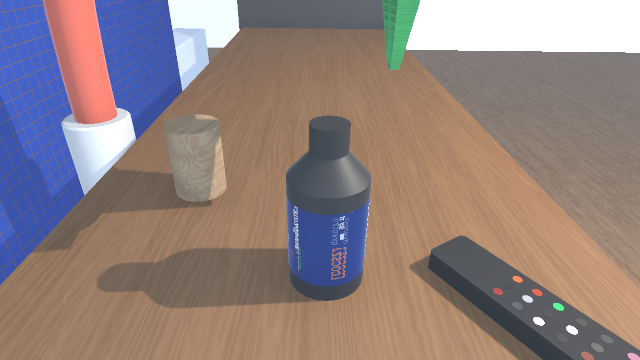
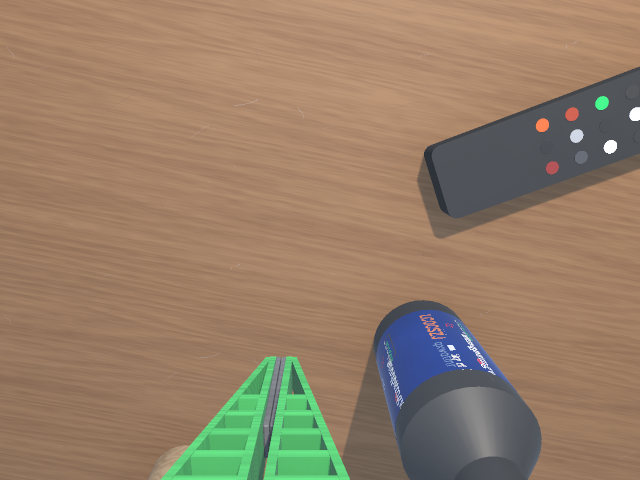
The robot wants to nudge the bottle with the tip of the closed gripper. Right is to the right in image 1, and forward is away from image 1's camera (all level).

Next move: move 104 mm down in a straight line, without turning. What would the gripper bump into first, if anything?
Nothing
